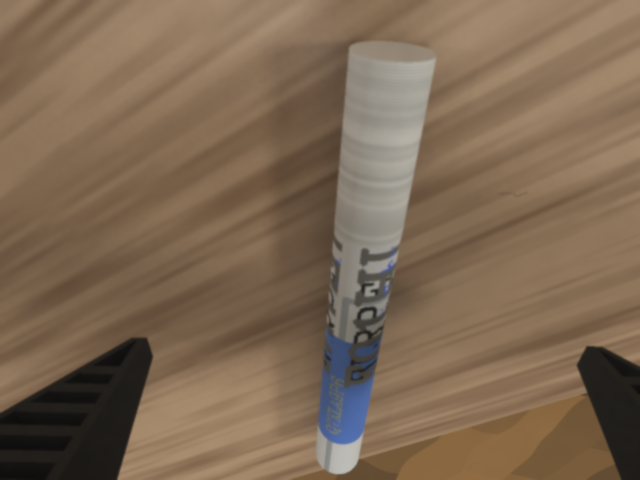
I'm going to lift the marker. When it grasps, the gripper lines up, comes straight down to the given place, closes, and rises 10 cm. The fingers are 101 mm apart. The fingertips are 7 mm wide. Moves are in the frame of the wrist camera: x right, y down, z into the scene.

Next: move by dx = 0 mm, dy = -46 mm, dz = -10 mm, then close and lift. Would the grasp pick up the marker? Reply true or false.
true

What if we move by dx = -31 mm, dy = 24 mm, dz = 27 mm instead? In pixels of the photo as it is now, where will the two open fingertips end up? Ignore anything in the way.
[80, 405] and [423, 412]
